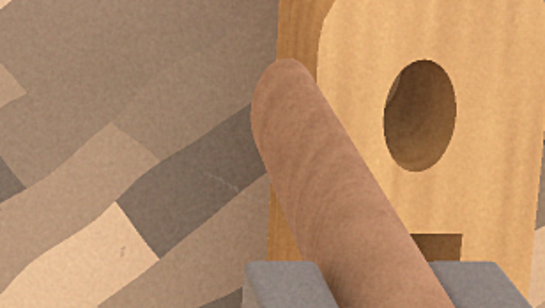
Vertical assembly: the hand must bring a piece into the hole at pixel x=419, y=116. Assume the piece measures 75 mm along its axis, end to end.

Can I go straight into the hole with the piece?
Not yet. Tilt the piece's back end 2.9° to the right, pivoting on its tip. Move the piece 20.3 mm to the right and 1.9 mm toward the bottom of the picture. Then push it straight in.
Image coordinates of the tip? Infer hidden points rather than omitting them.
(283, 111)
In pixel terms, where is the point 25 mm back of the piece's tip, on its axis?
(323, 189)
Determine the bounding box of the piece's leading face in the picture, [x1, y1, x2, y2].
[253, 61, 313, 160]
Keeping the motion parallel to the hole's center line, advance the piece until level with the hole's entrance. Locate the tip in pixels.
(279, 104)
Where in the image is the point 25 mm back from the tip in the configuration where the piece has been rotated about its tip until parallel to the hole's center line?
(334, 188)
